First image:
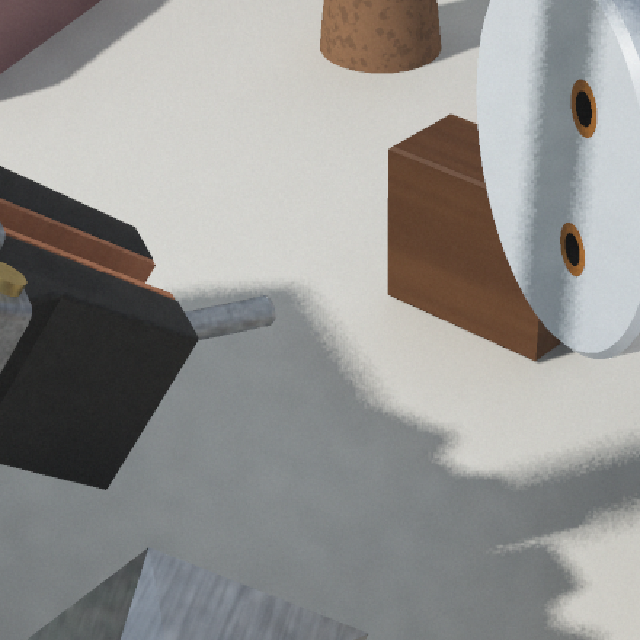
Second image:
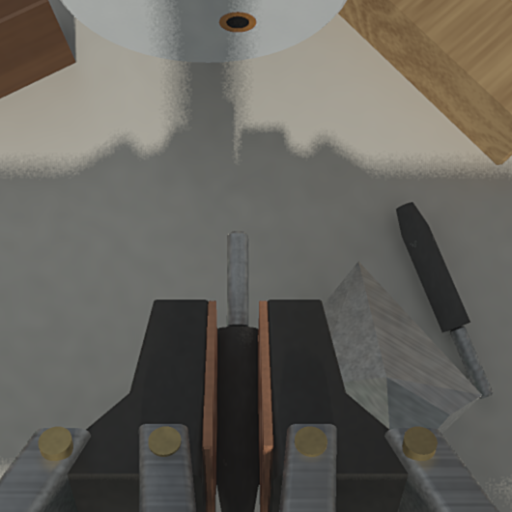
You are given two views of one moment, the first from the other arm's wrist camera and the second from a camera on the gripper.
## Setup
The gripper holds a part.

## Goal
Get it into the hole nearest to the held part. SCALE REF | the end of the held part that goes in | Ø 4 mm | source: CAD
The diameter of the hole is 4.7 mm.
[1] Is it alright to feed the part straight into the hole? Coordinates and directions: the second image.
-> Yes. It's lined up and straight, so push it straight in.
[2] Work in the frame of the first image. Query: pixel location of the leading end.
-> (272, 309)
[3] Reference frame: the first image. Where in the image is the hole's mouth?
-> (572, 249)
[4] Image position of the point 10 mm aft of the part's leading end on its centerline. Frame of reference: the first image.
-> (199, 324)
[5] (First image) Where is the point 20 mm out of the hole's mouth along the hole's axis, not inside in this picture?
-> (440, 276)
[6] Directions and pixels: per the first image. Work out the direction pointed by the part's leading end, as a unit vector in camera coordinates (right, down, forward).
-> [0.92, -0.24, 0.30]
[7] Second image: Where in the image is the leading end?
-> (237, 232)
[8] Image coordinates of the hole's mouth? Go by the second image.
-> (237, 22)
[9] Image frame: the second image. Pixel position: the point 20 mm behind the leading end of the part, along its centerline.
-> (237, 340)
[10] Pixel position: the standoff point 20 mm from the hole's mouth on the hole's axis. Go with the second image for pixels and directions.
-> (237, 113)
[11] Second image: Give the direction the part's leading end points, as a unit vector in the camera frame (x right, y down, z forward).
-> [0.00, -0.97, 0.24]
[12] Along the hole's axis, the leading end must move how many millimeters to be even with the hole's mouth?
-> 44 mm
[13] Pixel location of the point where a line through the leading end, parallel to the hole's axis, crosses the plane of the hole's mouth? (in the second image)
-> (237, 21)
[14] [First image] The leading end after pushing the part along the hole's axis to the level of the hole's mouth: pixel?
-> (572, 247)
